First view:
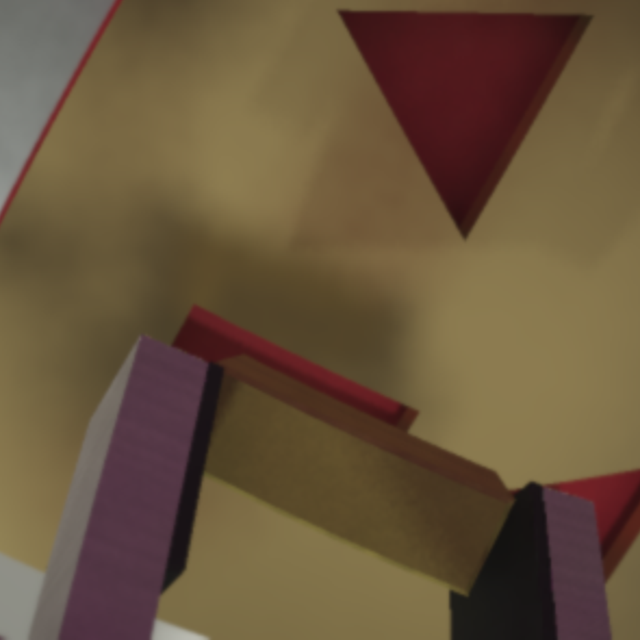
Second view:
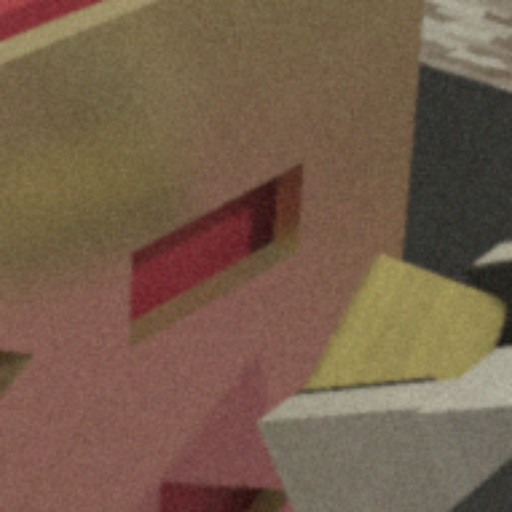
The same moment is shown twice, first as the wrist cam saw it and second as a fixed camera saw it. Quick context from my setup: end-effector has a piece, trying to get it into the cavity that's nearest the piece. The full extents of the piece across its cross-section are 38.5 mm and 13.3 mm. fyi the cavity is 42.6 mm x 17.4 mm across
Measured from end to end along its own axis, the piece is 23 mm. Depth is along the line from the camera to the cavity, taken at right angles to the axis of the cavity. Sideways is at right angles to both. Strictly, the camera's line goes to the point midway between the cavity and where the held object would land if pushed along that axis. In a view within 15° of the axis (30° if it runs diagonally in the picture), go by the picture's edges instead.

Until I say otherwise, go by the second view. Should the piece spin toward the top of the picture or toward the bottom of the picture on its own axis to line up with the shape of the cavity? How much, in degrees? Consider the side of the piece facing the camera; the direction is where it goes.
3° up
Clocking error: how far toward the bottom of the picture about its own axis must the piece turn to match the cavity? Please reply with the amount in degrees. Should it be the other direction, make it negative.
-3
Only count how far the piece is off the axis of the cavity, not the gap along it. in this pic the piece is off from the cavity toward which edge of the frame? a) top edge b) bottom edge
b
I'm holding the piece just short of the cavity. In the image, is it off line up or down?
down
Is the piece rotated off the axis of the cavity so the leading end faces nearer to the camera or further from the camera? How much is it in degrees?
23° nearer
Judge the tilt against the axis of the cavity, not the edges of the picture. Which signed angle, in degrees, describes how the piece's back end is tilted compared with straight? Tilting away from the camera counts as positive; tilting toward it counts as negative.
+23°
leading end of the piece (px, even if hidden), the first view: (349, 456)
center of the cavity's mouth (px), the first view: (285, 404)
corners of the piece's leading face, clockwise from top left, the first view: (247, 361), (488, 473), (452, 546), (212, 434)
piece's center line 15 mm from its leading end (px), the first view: (344, 474)
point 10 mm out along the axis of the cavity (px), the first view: (293, 431)
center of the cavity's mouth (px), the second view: (219, 252)
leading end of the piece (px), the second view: (331, 352)
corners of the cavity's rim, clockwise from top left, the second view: (131, 252), (303, 161), (297, 252), (128, 350)
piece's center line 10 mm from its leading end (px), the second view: (392, 376)
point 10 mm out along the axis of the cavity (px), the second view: (267, 275)
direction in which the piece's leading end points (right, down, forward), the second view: [-0.91, -0.33, 0.24]
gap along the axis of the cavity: 25.8 mm
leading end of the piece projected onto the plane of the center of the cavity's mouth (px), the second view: (204, 290)
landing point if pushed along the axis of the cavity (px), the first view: (319, 385)
